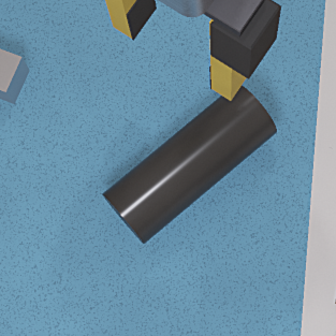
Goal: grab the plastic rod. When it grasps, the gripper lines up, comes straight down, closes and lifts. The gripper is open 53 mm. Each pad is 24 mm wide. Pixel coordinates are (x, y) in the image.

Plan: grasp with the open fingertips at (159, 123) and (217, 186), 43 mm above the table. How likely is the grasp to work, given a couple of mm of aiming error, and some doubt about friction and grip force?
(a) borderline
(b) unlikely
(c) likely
b
